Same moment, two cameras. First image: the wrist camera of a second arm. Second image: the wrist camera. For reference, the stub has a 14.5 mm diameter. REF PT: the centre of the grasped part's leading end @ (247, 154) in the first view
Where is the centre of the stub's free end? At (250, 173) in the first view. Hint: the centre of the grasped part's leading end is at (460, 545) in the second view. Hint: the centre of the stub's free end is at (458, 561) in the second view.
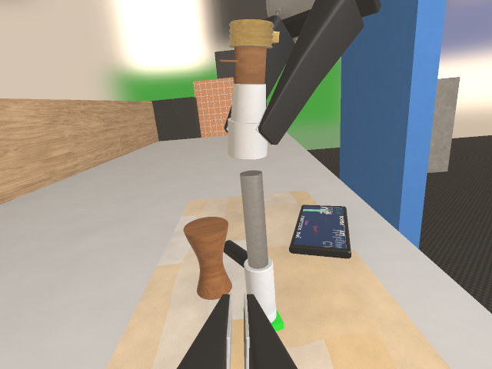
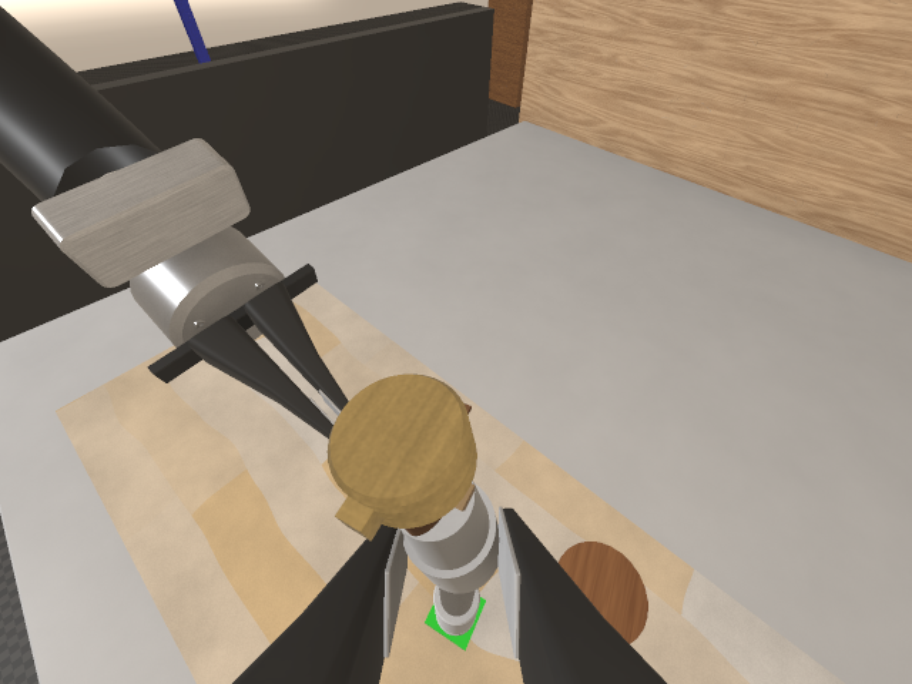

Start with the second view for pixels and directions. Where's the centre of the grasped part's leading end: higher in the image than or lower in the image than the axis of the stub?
Higher

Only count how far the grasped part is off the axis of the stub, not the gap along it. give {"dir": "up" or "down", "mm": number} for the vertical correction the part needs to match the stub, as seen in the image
{"dir": "down", "mm": 1.6}

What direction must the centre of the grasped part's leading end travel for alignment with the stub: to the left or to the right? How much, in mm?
Left, 0.3 mm
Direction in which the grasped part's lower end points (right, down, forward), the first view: [-0.02, 0.92, 0.39]
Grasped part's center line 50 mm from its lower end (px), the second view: (424, 480)
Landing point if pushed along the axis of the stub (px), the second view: (459, 556)
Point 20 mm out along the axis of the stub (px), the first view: (248, 142)
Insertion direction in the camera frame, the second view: [-0.01, 0.65, 0.76]
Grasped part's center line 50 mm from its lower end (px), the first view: (250, 67)

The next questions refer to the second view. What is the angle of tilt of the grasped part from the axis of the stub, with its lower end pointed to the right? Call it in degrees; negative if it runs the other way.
+9

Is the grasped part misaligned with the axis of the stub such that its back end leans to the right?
No
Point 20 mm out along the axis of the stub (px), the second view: (459, 544)

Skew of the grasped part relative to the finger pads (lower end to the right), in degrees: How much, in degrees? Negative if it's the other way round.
+9
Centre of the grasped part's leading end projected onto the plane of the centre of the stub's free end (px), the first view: (248, 173)

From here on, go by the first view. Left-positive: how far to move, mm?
-1.4 mm

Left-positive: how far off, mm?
1.4 mm
